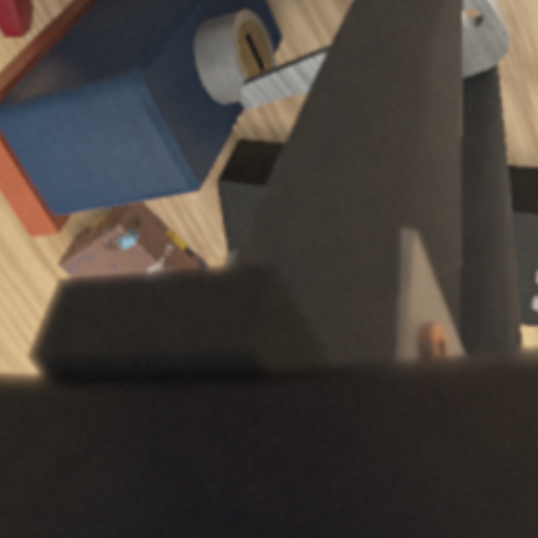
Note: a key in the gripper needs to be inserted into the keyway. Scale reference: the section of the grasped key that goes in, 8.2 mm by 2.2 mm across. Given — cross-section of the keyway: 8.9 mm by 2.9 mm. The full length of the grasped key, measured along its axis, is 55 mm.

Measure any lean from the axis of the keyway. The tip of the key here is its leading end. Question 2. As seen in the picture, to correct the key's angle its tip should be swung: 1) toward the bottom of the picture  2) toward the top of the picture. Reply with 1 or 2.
2
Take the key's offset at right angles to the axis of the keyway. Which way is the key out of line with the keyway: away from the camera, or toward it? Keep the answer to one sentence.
It is out of line toward the camera.
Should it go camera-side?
No.
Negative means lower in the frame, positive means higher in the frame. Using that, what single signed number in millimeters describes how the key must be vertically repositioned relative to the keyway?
+9.3 mm
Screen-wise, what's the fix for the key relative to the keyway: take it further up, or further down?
Take it further up on the screen.
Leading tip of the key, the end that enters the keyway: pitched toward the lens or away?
Away
